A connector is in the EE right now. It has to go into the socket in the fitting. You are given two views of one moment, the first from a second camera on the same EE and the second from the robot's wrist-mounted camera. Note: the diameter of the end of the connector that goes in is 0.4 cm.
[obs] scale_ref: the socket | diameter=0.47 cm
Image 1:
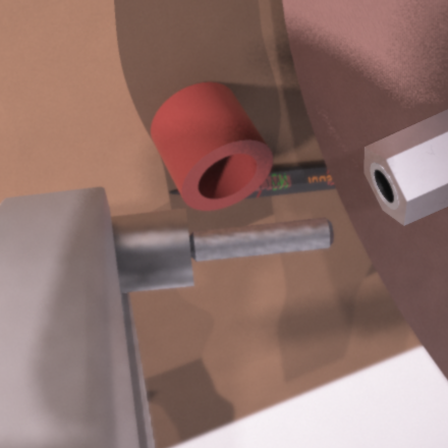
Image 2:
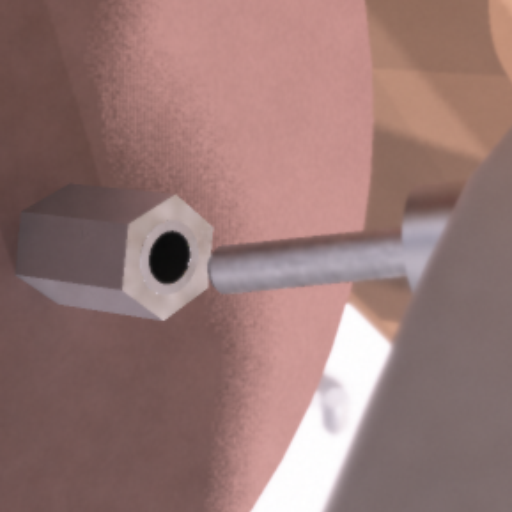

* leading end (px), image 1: (331, 232)
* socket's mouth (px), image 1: (384, 186)
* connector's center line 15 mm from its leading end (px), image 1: (213, 244)
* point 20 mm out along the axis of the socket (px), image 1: (237, 251)
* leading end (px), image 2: (216, 270)
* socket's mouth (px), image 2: (169, 257)
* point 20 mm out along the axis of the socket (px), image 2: (356, 281)
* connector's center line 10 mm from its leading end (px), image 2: (331, 258)
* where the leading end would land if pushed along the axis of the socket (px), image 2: (143, 261)
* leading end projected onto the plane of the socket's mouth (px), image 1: (390, 205)
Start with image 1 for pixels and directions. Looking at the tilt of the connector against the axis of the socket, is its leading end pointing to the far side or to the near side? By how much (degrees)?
near side, 2°
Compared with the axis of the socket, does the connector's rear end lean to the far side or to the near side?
far side
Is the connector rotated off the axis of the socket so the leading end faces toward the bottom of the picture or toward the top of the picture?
down
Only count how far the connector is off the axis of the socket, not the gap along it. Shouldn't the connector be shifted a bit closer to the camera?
Yes
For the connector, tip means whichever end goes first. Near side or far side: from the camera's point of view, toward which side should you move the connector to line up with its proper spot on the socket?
Near side
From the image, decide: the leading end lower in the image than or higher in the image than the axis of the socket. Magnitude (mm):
lower, 2.6 mm
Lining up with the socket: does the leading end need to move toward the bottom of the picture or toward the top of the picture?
up
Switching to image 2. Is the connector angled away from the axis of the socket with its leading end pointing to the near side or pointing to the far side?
near side
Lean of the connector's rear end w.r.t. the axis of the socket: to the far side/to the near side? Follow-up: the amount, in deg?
far side, 14°
